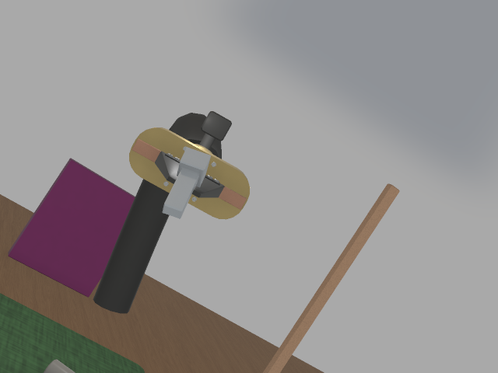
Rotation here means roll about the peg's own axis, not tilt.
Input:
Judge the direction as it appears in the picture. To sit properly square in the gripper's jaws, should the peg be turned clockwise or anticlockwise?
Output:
Clockwise
